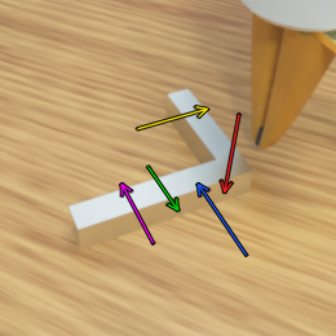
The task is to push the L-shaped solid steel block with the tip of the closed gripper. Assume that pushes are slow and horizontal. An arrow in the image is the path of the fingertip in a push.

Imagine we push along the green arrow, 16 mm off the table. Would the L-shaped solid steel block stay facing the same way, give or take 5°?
No.
